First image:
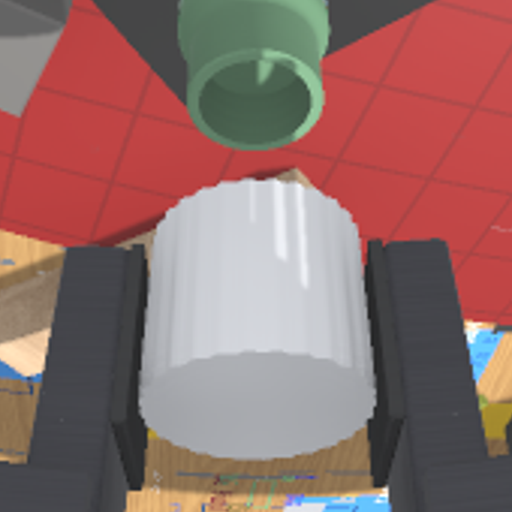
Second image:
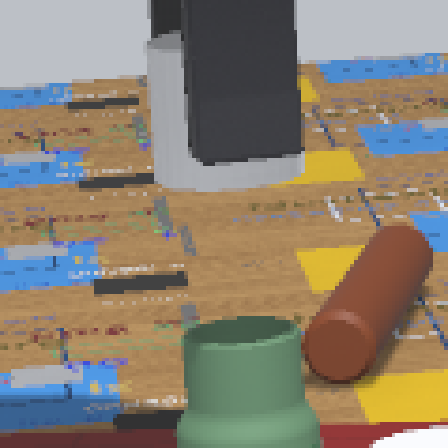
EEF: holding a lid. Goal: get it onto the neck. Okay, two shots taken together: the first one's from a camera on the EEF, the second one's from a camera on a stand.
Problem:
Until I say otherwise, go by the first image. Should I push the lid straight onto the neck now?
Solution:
Yes. It's lined up and straight, so slide it straight on.
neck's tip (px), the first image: (255, 104)
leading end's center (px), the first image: (256, 247)
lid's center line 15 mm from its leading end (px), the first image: (257, 327)
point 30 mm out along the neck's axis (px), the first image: (257, 231)
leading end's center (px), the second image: (230, 175)
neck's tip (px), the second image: (241, 330)
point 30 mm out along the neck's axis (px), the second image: (231, 190)
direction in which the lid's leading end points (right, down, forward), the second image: [0.05, 0.99, 0.16]
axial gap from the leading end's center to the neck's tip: 33.3 mm
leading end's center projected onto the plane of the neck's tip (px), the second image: (240, 330)
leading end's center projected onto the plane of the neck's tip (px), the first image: (254, 104)
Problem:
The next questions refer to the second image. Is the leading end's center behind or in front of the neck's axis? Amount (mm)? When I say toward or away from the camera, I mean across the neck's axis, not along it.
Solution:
0.2 mm behind
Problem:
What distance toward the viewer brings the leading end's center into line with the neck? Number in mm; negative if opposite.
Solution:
0.2
